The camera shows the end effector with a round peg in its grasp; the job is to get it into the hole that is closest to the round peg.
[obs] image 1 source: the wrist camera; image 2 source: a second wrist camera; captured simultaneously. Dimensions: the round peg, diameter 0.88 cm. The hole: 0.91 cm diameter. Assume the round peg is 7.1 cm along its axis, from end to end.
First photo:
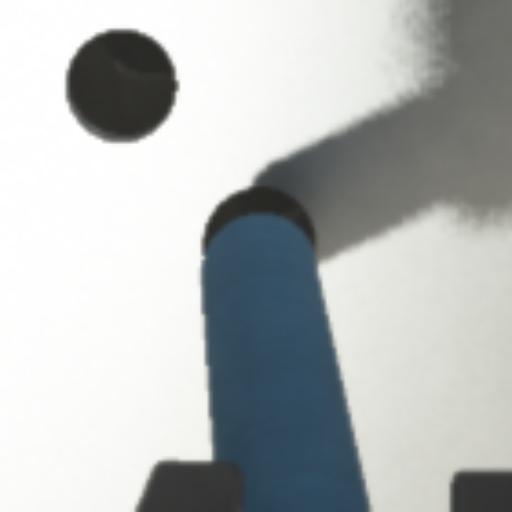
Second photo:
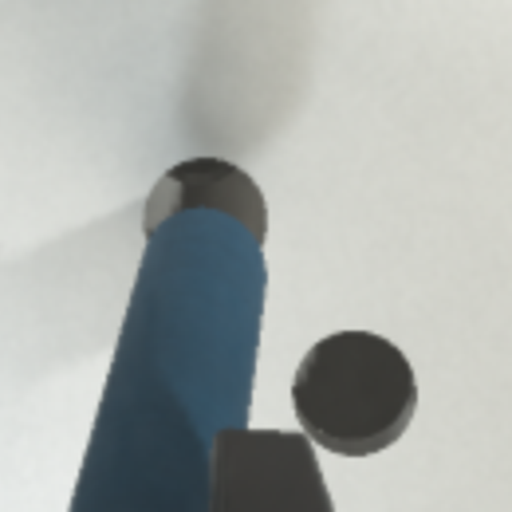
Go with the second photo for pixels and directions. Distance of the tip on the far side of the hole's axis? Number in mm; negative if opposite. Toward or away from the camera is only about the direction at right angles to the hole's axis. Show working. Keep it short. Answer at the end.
The second photo: tip at (205, 265), hole at (205, 220)
The first photo: tip at (257, 264), hole at (259, 245)
Let g be the gap along the axis, d the offset away from the second photo's camera, and s the offset to the right in the second photo
s ≈ -0.3 mm
In the second photo it looks 2.8 mm out along the axis: 0.42 g + 0.91 d = 2.8
In the first photo it looks 1.3 mm out along the axis: 0.37 g - 0.9 d + 0.24 s = 1.3
Solving: g = 5.3 mm, d = 0.6 mm
Final answer: 0.6
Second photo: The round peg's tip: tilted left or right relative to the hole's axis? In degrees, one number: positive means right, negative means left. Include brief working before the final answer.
Tip at (205, 265)
20 mm back along its center line: (174, 412)
If it were straight, that would be at (219, 431)
The difference has a component of 43.6 px left
At about 16.95 px/mm, that's 43.6 / 16.95 = 2.6 mm
Its back end leans asin(2.6 / 20) = 7° that way, so its tip points right
Final answer: 7
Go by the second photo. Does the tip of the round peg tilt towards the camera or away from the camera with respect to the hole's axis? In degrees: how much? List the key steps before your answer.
Tip at (205, 265)
20 mm back along its center line: (174, 412)
If it were straight, that would be at (219, 431)
The difference has a component of 20.3 px towards the camera
At about 17.16 px/mm, that's 20.3 / 17.16 = 1.2 mm
Its back end leans asin(1.2 / 20) = 3° that way, so its tip points away from the camera
Final answer: 3 degrees away
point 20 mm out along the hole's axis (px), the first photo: (239, 367)
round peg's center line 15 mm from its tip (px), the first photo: (272, 368)
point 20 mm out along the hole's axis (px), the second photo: (219, 370)
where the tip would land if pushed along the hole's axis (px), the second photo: (202, 229)
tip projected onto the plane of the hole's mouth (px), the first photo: (261, 236)
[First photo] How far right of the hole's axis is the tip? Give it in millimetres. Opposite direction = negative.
0.1
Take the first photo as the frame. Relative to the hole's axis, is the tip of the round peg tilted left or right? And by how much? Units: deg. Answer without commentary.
8 degrees left
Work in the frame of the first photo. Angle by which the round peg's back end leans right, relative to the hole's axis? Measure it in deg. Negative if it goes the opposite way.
8
